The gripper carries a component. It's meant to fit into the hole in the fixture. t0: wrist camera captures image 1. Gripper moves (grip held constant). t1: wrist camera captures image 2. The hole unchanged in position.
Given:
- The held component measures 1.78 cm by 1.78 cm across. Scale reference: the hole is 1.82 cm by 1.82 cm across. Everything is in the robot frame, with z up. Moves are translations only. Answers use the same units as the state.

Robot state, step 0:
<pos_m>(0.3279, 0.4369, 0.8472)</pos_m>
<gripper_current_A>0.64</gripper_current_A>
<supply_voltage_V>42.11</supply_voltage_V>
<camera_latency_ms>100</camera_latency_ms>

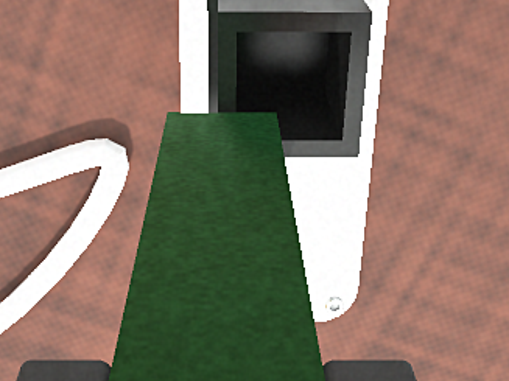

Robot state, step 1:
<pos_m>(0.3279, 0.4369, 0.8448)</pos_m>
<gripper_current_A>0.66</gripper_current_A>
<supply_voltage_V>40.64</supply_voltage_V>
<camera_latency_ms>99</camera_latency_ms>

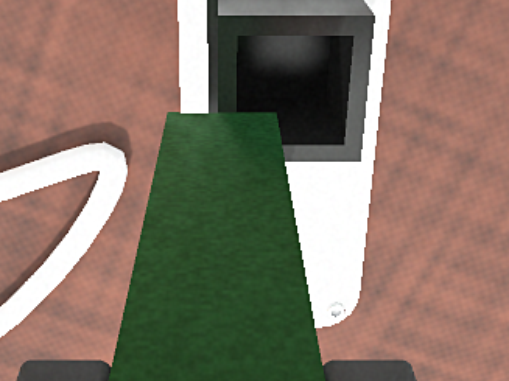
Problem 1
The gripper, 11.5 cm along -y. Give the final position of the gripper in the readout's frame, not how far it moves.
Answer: (0.3279, 0.3219, 0.8448)

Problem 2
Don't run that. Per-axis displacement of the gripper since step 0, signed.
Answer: (0.0000, 0.0000, -0.0024)

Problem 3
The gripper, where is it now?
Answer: (0.3279, 0.4369, 0.8448)
